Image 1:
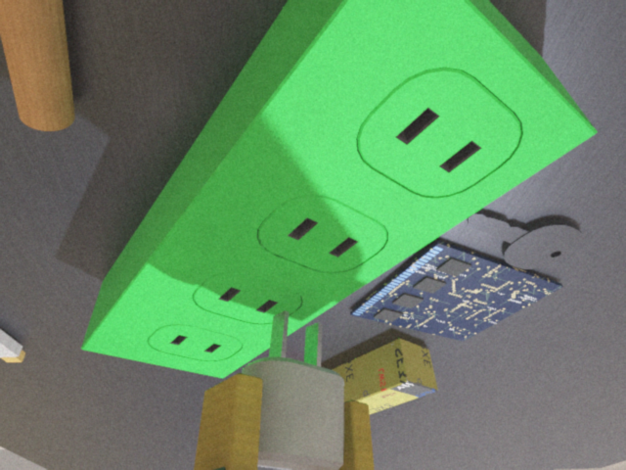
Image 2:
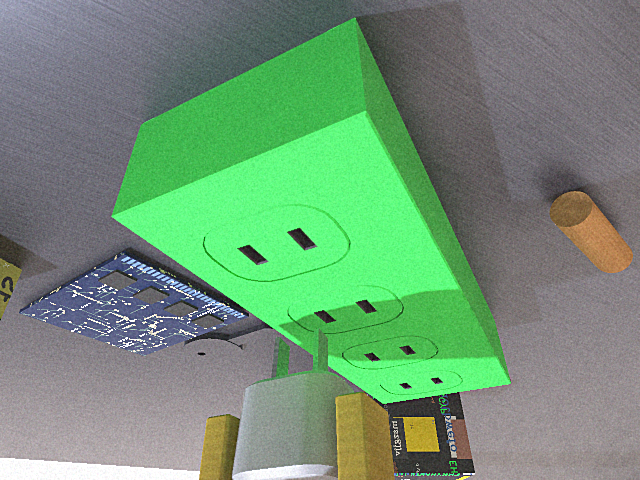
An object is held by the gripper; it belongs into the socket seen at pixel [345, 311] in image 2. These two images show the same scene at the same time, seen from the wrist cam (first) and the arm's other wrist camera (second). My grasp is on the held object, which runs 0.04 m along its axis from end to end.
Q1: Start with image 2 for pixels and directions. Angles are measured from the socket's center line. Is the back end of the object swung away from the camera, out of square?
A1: No

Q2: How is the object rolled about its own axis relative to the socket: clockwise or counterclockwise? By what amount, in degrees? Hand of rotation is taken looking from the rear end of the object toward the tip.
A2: Clockwise, 2°

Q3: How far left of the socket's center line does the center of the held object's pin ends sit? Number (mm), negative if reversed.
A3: +12.7

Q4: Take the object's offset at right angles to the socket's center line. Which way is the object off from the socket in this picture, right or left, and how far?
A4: Left, 12.7 mm

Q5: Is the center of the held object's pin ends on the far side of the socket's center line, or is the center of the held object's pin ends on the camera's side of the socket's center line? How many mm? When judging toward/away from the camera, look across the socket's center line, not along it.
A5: Far side, 9.9 mm

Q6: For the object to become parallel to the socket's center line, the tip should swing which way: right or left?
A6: Left

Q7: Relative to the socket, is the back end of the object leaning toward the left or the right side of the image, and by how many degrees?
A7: Toward the left side, 2 degrees

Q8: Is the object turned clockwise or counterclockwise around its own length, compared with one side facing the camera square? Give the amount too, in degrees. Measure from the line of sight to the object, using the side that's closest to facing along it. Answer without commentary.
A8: Counterclockwise, 29°
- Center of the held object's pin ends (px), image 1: (298, 319)
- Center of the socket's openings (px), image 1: (248, 300)
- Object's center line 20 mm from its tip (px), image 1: (293, 386)
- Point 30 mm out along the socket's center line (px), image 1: (241, 405)
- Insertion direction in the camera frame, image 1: [-0.04, -0.78, 0.62]
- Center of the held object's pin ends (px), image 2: (301, 337)
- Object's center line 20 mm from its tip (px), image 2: (298, 404)
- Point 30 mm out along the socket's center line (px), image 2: (351, 424)
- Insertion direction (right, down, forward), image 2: [-0.02, -0.81, 0.58]
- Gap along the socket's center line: 3.0 mm
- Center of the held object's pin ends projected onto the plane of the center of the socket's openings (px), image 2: (301, 327)
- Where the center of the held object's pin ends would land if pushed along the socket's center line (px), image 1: (297, 310)

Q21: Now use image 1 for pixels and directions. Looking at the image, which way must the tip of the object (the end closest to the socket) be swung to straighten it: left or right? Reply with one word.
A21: left

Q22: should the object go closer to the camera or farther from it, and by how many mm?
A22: closer to the camera, 5.7 mm
